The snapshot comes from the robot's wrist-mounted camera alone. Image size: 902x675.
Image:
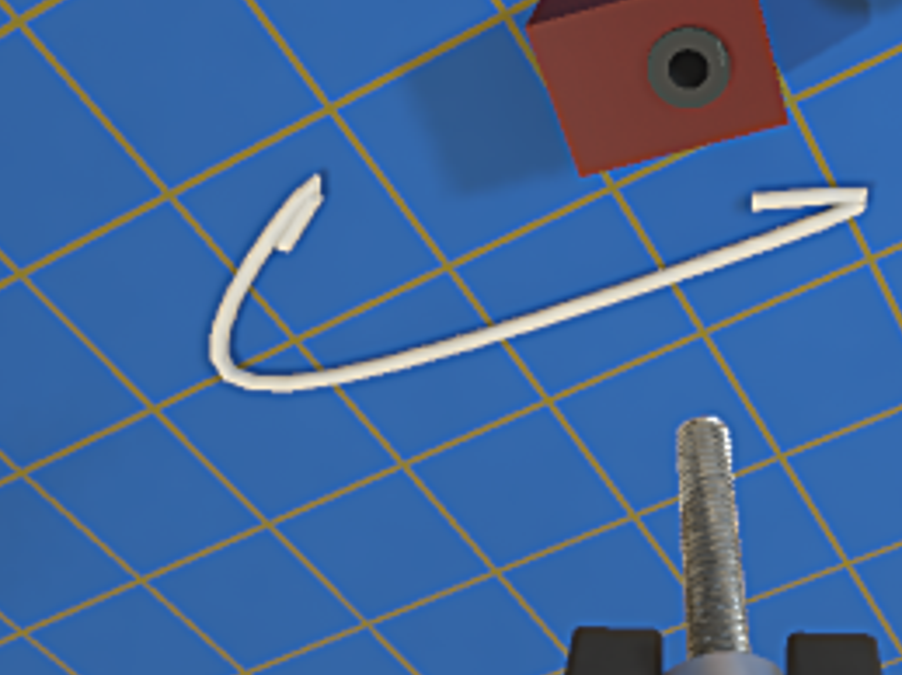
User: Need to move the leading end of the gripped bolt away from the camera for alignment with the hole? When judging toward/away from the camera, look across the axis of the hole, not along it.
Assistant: No
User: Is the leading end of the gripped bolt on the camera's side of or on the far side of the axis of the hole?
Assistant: Far side
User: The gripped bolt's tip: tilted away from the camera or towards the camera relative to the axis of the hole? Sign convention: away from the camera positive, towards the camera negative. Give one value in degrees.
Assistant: -9.8
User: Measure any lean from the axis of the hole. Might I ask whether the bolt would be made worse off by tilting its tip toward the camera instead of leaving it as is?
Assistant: Yes
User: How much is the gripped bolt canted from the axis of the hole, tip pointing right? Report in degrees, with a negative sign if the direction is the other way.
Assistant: -2.8
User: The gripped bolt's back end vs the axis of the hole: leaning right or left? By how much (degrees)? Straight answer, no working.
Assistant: 2.8° right
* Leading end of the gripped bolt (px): [702, 432]
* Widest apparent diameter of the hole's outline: 41 px
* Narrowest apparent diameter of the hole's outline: 39 px
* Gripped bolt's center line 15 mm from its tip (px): [710, 547]
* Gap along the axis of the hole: 8.26 cm
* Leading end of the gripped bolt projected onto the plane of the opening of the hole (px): [698, 147]
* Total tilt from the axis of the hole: 10.2°
